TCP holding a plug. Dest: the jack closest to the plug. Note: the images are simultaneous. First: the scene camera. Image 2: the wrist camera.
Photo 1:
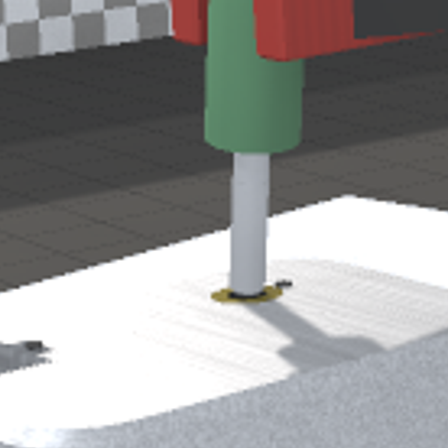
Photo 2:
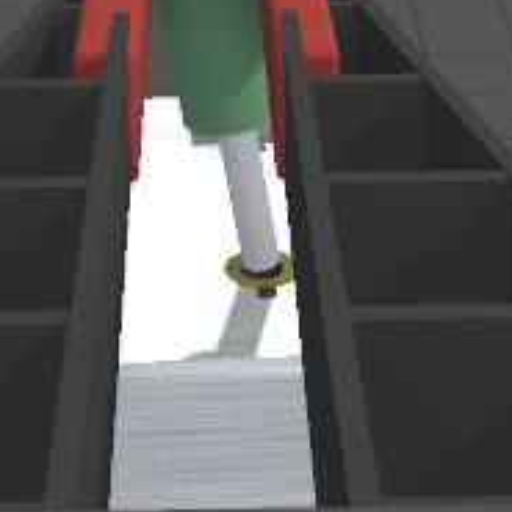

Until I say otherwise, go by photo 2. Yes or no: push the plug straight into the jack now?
No. Tilt the plug's top 9 degrees right, pivoting on its bottom. Then slide it straight in.
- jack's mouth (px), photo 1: [246, 294]
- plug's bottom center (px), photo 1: [247, 291]
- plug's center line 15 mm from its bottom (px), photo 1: [251, 163]
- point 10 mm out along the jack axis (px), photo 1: [242, 206]
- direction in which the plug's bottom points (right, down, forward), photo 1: [-0.05, 0.96, 0.26]
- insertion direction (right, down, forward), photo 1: [0.05, 0.99, 0.13]
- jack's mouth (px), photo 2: [262, 268]
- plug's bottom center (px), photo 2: [262, 265]
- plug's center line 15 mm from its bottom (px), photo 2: [237, 138]
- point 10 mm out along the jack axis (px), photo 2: [261, 183]
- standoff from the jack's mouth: 0 mm
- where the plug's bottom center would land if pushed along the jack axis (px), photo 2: [262, 268]
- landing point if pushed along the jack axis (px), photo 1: [247, 294]
